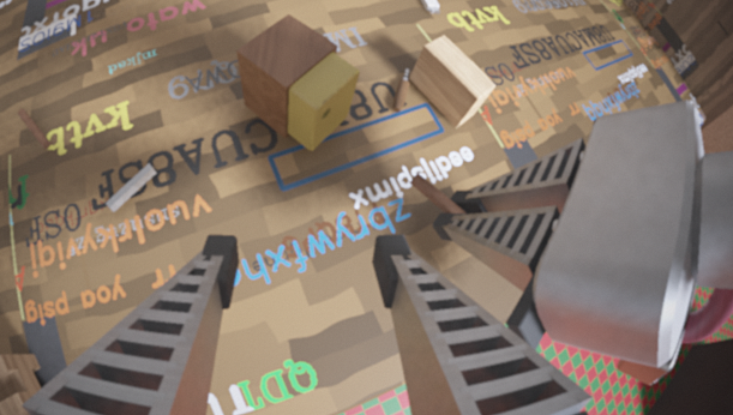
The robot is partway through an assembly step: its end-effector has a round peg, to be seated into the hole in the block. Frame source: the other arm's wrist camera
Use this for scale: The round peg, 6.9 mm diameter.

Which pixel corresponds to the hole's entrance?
(326, 113)

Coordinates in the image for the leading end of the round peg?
(413, 177)

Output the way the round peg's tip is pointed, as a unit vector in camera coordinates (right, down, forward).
[-0.73, -0.62, 0.29]

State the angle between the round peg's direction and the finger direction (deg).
62

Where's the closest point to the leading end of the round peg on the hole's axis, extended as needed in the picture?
(410, 181)

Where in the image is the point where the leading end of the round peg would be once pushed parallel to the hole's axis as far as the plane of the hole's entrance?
(327, 109)
